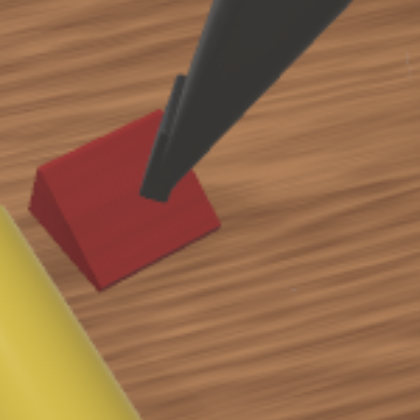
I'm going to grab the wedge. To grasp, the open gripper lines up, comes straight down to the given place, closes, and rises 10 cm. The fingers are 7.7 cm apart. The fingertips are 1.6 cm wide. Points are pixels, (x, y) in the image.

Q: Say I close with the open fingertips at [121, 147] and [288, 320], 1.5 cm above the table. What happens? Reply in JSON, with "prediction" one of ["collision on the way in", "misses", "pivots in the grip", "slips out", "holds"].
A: {"prediction": "collision on the way in"}
